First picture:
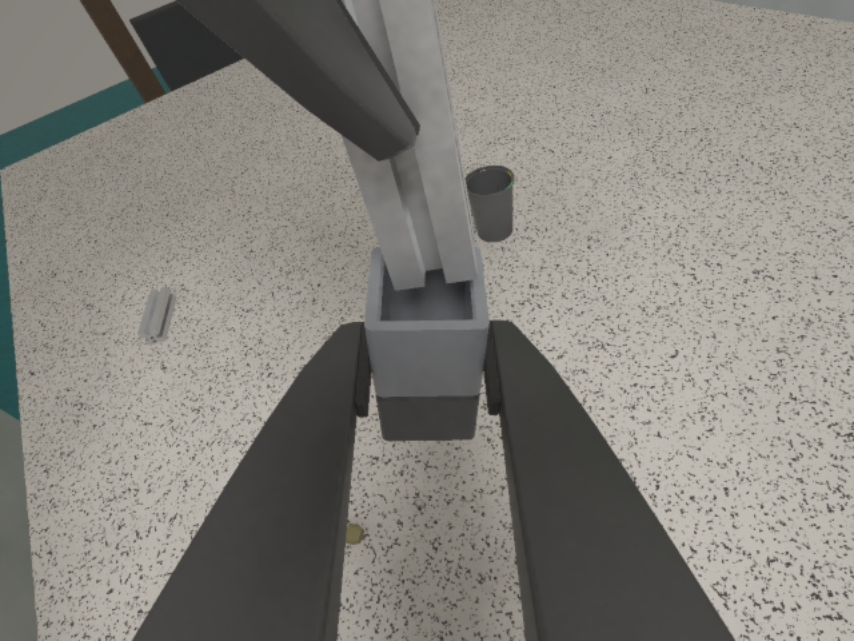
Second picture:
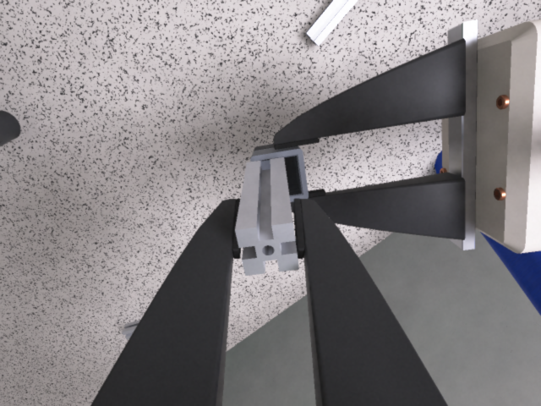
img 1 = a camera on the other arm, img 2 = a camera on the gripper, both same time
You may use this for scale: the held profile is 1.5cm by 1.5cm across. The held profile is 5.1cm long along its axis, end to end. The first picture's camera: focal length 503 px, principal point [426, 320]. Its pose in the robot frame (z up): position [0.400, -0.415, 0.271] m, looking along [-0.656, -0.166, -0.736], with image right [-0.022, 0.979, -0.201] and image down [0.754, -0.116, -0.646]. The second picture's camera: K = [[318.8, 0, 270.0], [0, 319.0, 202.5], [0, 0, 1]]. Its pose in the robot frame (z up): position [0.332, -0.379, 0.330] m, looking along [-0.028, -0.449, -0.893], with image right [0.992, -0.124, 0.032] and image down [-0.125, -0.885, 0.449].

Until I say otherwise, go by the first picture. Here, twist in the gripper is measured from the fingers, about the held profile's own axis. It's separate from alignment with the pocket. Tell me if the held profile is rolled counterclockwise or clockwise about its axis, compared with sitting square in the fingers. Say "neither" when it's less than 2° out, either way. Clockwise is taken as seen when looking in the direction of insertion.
Counterclockwise
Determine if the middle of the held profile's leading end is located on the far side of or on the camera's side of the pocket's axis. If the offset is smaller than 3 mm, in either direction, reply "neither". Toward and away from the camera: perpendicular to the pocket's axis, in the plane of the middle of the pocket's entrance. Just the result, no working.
Far side
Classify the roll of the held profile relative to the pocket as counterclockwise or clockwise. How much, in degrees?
Clockwise, 1°
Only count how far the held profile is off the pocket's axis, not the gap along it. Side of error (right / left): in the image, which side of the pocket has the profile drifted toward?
Right
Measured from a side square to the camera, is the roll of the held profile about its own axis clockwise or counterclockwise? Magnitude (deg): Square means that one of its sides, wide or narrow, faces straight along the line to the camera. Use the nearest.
Clockwise, 9°
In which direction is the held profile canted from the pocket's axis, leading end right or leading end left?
Right
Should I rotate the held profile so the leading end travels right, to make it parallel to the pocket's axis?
No
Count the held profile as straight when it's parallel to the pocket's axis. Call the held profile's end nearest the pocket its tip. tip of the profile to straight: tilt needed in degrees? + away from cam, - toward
+2°
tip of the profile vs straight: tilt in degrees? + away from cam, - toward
-2°
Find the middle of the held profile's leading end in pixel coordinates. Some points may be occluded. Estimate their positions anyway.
[435, 257]
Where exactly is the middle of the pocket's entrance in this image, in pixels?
[426, 285]
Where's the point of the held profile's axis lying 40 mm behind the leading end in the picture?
[378, 27]
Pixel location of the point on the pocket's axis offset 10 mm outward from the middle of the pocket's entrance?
[425, 243]
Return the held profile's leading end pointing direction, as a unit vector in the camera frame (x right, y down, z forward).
[0.20, 0.66, 0.72]
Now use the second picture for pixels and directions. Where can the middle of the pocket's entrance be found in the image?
[280, 178]
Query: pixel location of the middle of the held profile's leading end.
[268, 177]
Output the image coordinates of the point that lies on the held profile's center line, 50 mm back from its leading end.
[268, 247]
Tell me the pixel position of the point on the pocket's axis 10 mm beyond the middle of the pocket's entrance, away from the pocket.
[280, 183]
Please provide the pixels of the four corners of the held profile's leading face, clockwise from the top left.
[246, 162], [284, 157], [288, 191], [253, 195]
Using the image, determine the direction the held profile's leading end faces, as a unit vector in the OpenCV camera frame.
[-0.01, -0.45, 0.89]
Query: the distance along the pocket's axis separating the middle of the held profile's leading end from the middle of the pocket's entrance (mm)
3 mm
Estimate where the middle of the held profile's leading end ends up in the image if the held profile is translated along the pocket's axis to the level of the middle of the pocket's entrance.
[268, 175]
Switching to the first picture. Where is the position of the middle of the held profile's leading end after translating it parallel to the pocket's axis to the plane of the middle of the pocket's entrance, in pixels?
[435, 267]
